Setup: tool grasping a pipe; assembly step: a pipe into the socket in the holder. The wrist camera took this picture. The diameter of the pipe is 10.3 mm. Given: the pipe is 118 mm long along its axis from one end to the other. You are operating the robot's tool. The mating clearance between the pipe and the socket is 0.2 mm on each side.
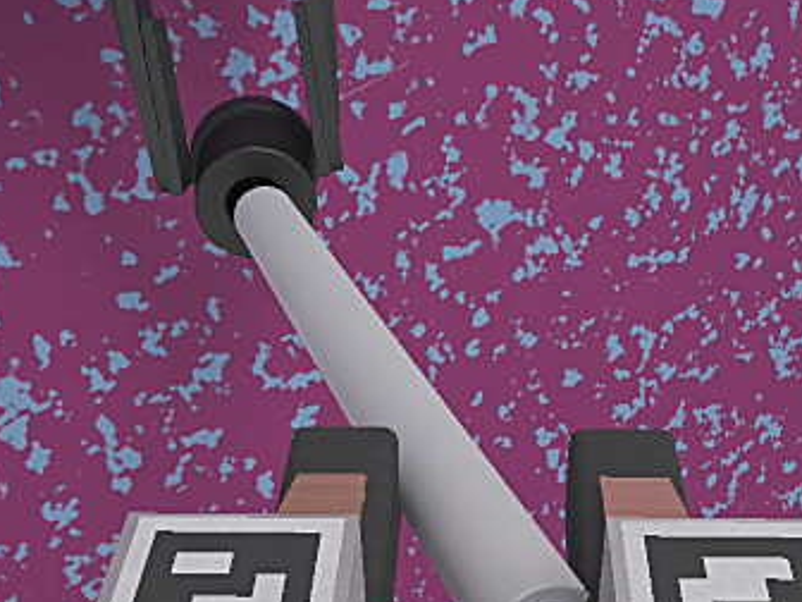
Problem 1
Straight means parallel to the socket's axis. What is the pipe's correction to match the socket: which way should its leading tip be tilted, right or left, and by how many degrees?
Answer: Right, 10.6 degrees

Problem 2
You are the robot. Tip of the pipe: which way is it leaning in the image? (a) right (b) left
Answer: b

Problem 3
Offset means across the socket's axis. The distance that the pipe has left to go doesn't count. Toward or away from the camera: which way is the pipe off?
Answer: Toward the camera

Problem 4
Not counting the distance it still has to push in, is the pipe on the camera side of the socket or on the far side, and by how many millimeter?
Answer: On the camera side, 1.1 mm.

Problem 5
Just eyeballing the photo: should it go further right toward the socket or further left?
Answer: It should go further left.

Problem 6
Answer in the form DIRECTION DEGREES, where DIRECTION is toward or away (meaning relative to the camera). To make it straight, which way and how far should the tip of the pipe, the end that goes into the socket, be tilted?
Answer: toward 6.0
